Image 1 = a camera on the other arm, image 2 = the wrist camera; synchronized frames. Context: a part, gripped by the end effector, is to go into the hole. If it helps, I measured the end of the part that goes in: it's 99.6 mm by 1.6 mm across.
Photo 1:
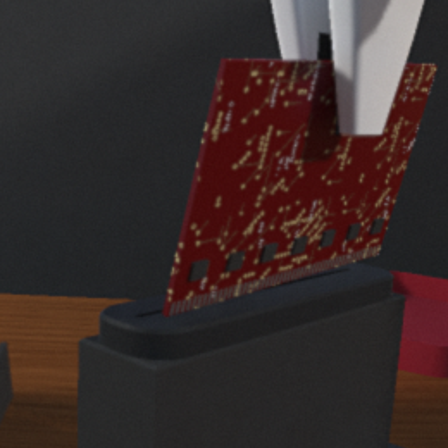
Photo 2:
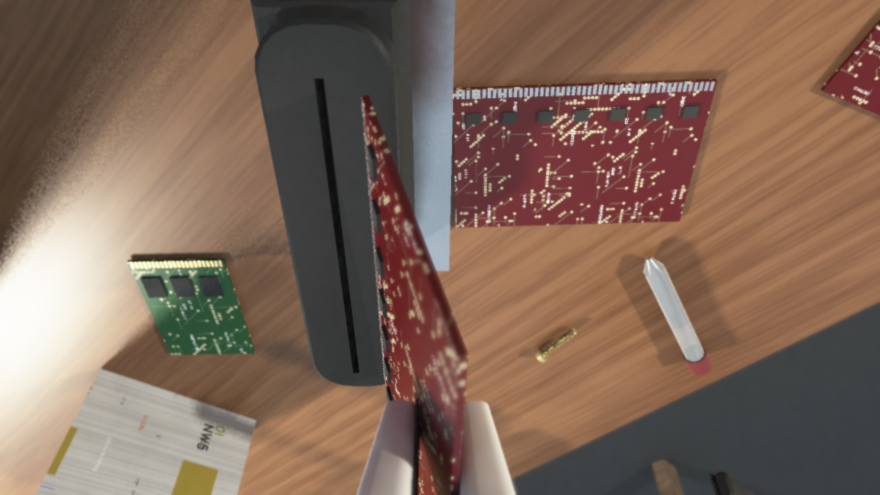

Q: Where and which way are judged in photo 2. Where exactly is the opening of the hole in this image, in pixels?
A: [341, 254]

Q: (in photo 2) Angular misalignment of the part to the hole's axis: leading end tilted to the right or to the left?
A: left

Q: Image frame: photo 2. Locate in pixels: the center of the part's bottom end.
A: [377, 266]

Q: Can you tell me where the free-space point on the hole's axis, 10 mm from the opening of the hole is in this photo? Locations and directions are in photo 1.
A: [260, 257]

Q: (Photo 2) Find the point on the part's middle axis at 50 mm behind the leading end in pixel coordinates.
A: [427, 435]

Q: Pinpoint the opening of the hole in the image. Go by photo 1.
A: [258, 289]

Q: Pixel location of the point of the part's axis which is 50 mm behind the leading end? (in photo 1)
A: [330, 122]

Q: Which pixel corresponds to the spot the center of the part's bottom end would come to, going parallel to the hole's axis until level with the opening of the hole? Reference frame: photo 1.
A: [284, 296]

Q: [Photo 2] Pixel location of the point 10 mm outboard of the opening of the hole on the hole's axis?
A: [336, 281]

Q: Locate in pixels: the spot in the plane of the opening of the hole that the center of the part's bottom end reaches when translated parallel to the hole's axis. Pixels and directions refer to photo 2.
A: [379, 254]

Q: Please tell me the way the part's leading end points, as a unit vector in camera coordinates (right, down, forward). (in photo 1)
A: [-0.23, 0.89, 0.40]

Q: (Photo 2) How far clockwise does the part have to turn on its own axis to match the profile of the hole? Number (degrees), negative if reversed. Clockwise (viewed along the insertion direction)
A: 0

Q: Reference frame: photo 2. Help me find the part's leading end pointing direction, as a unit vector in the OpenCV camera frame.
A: [-0.27, -0.67, 0.69]

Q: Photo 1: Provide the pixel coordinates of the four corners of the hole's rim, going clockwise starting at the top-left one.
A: [140, 314], [343, 269], [348, 270], [145, 316]

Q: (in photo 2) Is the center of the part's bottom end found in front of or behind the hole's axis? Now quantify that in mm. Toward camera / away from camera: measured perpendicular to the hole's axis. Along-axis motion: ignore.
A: in front, 2.1 mm

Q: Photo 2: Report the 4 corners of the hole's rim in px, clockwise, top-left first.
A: [315, 87], [324, 87], [359, 368], [352, 368]

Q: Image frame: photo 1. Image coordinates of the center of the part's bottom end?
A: [285, 280]

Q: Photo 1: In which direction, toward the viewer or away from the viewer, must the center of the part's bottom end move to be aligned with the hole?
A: away

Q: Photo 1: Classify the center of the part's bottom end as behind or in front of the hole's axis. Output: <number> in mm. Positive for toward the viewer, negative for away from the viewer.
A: 6.0

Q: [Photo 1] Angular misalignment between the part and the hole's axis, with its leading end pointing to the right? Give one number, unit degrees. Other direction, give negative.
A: -11

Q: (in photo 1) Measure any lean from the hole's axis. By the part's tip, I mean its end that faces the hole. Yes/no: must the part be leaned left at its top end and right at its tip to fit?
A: yes
